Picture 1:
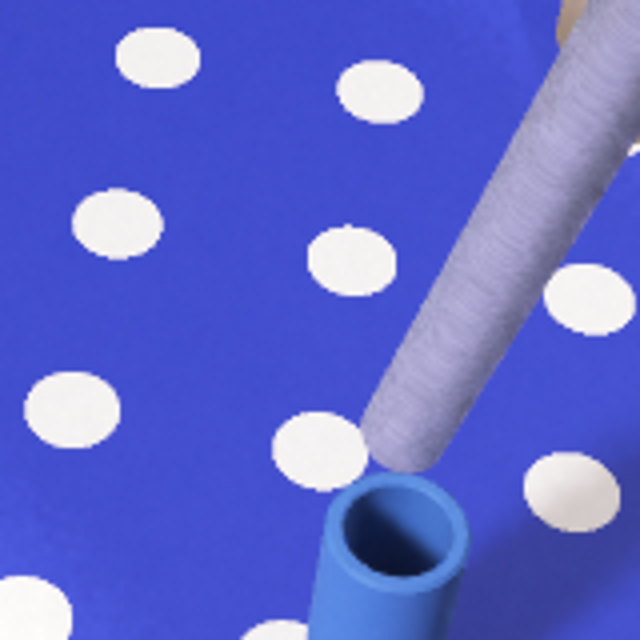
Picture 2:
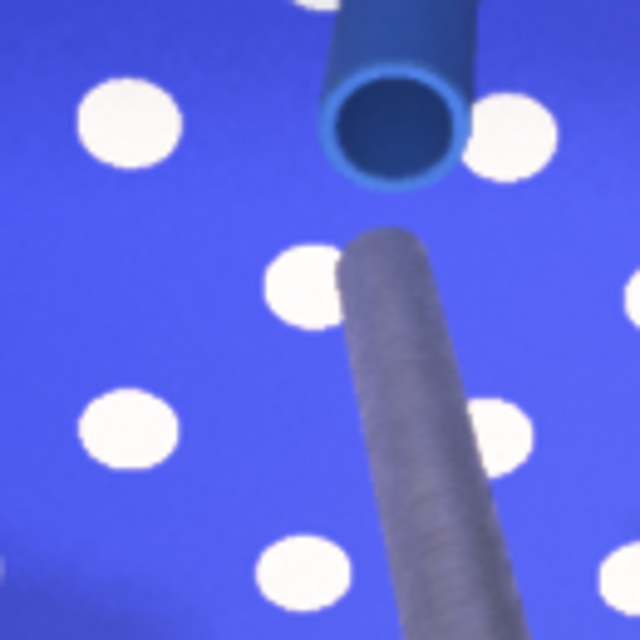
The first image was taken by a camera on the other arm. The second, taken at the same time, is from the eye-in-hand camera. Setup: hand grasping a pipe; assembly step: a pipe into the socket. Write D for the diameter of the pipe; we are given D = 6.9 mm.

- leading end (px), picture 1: [403, 433]
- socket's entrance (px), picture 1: [398, 529]
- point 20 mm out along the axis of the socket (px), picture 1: [430, 382]
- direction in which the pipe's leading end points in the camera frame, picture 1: [-0.17, 0.46, 0.87]
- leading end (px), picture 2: [381, 267]
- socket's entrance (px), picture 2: [394, 128]
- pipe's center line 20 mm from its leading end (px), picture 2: [425, 456]
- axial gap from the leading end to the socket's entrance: 15.0 mm
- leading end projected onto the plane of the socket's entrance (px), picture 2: [394, 149]
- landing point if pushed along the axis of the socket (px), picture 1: [381, 540]

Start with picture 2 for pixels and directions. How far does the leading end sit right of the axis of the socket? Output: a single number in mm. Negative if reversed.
0.2

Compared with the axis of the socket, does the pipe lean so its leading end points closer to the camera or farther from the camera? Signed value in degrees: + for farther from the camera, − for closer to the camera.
2.1

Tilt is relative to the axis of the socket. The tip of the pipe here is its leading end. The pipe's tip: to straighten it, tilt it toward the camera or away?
Toward, by 2.1°.

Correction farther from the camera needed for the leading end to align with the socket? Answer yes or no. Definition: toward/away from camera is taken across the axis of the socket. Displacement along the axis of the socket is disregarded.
no

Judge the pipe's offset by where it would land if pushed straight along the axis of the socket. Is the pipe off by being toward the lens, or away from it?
Away from the lens, 1.9 mm.

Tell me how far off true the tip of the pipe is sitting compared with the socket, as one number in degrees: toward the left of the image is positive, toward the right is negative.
11.5°

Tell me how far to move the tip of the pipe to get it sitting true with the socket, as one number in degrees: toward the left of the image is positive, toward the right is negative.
-11.5°

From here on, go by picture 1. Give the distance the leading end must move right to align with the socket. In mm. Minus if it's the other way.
1.2

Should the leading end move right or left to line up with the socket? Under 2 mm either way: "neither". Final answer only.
neither
